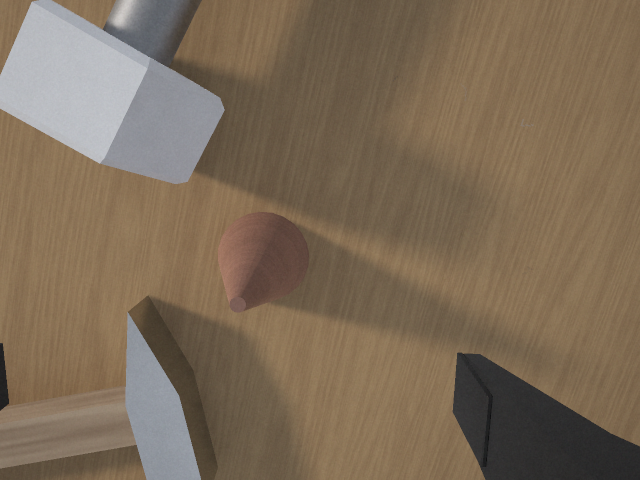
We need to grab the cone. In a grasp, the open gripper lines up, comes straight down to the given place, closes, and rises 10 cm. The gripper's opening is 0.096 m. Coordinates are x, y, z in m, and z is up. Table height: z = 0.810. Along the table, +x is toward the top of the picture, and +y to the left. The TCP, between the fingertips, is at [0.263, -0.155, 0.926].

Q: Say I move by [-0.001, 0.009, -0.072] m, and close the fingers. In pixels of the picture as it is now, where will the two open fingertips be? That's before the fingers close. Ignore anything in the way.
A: [108, 285] and [373, 290]

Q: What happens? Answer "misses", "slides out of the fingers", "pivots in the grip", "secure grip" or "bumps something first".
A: secure grip

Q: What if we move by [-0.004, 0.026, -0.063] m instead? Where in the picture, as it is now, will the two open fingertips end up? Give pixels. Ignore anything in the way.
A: [49, 302] and [327, 307]

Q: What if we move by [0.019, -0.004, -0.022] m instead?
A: [70, 263] and [451, 270]

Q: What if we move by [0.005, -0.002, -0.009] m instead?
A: [38, 334] and [454, 342]
